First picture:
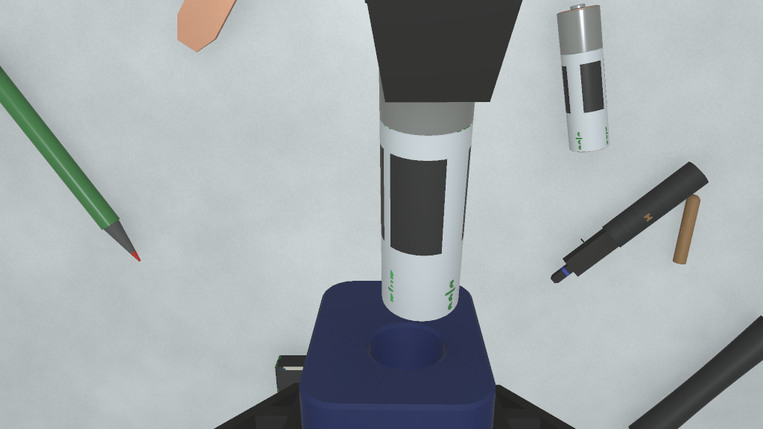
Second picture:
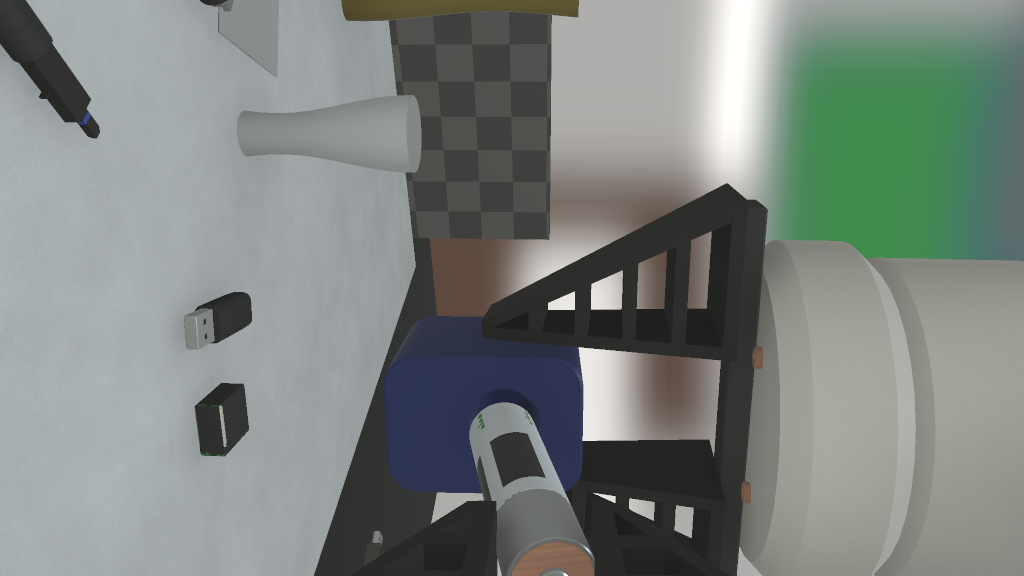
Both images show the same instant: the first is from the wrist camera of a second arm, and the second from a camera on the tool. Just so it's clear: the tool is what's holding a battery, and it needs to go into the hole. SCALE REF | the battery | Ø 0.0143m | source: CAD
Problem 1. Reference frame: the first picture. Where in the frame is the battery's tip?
(419, 296)

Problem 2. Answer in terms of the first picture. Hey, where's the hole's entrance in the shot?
(406, 344)

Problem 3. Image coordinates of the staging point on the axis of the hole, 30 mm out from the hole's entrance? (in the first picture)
(407, 197)

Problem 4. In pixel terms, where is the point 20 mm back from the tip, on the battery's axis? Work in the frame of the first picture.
(423, 205)

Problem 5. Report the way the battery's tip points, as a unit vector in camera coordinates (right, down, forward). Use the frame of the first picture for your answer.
[0.01, 0.85, 0.53]

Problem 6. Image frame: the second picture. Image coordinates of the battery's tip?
(502, 432)

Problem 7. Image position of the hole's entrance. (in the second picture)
(504, 421)

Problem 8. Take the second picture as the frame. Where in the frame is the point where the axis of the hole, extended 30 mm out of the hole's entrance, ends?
(495, 490)

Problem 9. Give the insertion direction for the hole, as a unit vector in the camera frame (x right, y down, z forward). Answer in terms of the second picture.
[0.05, -0.26, 0.96]

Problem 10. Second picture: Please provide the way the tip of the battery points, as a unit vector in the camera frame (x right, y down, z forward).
[-0.16, -0.25, 0.95]

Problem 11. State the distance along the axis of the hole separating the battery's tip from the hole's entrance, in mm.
10.6

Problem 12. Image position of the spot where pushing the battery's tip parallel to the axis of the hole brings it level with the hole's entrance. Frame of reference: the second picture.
(504, 411)

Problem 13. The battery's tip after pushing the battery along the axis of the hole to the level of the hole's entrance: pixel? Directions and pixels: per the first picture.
(419, 344)

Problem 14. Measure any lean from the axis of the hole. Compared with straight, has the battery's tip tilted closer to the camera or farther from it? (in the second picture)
Farther from the camera.

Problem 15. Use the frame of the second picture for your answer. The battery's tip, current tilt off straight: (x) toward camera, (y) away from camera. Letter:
y

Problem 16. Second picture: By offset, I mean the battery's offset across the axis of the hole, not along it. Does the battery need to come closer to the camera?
No.

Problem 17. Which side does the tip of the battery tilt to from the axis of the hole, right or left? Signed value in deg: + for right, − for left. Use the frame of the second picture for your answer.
-12

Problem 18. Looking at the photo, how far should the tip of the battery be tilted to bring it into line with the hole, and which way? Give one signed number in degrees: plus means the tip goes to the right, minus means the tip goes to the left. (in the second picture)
12°
